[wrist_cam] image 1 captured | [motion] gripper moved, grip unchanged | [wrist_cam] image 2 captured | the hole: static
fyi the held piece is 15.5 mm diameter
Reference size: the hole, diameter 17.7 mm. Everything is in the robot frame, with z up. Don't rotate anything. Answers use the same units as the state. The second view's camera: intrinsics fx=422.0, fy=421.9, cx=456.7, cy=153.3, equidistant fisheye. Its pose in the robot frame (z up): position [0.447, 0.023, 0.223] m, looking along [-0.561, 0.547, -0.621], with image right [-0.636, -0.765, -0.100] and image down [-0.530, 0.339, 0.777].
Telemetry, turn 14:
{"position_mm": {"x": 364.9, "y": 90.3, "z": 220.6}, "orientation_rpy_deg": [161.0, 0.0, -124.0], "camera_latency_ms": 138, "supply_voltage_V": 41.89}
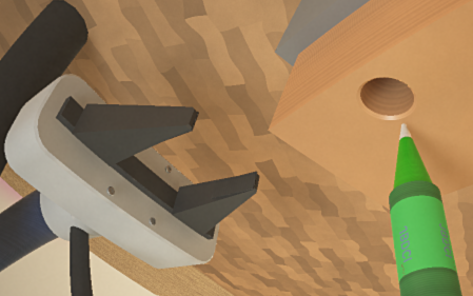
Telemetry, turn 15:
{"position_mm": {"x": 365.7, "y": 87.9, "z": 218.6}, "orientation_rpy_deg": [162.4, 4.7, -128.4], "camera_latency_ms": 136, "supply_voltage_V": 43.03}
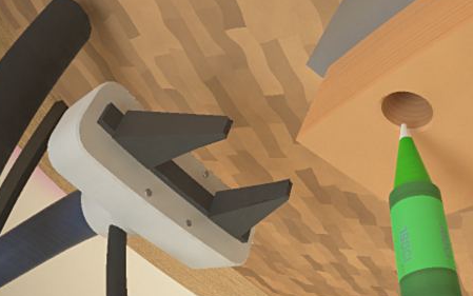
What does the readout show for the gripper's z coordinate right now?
218.6 mm
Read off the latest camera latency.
136 ms
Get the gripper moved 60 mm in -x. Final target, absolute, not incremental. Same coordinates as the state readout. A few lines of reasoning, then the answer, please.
Now at {"x": 365.7, "y": 87.9, "z": 218.6}
Move by {"x": -60.0, "y": 0.0, "z": 0.0}
x: 365.7 - 60.0 = 305.7
y: 87.9 + 0.0 = 87.9
z: 218.6 + 0.0 = 218.6
Final answer: {"x": 305.7, "y": 87.9, "z": 218.6}
